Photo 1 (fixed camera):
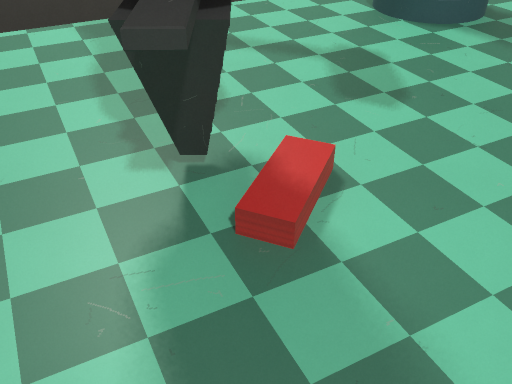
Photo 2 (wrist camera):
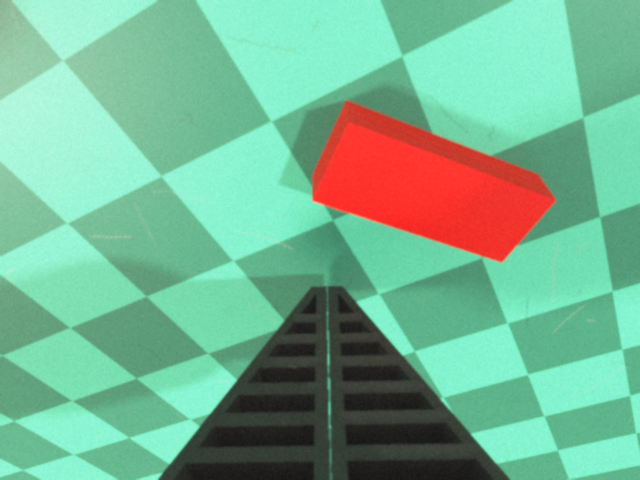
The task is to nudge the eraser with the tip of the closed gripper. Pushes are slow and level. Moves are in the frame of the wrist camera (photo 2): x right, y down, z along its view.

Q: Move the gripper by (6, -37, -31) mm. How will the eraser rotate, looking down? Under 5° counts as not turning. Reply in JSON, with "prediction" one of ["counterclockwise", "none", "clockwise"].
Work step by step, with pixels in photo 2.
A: The push goes from (327, 299) to (356, 155).
In photo 2, it goes mostly up.
The center of mass is at (429, 187).
The push's line passes left of the center of mass.
Pushing up, left of the center of mass, turns it clockwise.
Answer: {"prediction": "clockwise"}
